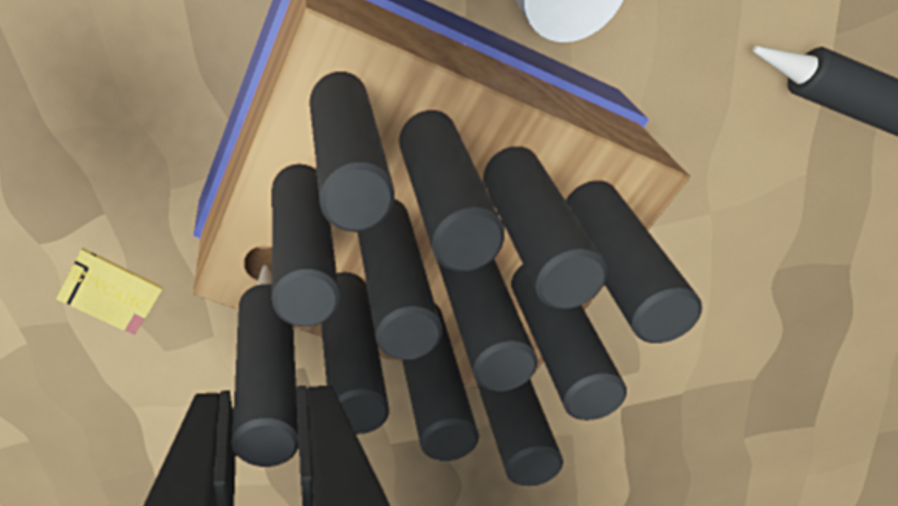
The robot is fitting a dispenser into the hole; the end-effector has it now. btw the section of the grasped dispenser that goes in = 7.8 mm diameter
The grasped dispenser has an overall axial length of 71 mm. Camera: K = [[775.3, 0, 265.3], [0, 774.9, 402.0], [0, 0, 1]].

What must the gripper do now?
It's lined up and straight, so guide it straight in.
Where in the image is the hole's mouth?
x=264, y=263
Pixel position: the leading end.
x=265, y=267
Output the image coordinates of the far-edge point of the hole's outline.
x=263, y=281
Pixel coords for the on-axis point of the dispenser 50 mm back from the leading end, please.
x=265, y=383
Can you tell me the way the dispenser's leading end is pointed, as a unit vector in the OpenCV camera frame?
[0.00, -0.65, 0.76]
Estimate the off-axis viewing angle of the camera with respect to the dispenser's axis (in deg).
30.7°
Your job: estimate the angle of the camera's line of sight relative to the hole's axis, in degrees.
30.5°
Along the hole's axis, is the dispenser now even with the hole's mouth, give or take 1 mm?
yes
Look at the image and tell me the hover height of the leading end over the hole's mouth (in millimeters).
0 mm
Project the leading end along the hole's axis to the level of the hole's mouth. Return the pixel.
x=265, y=267
